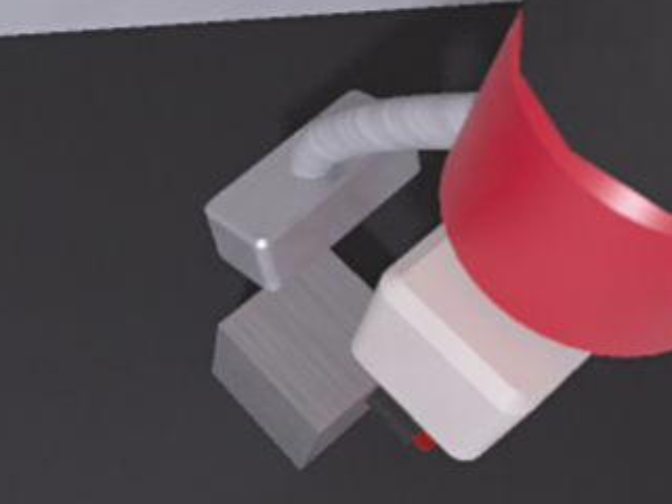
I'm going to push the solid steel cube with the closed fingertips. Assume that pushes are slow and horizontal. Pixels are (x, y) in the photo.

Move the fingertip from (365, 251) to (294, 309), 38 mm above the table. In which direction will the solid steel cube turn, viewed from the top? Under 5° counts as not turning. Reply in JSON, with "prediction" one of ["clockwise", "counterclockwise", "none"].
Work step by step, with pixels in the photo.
In the photo, it goes mostly left.
The center of mass is at (311, 357). Projected to the push's height, it's at (314, 348).
The push's line passes above the center of mass.
Pushing left, above the center of mass, turns it counterclockwise.
Answer: {"prediction": "counterclockwise"}
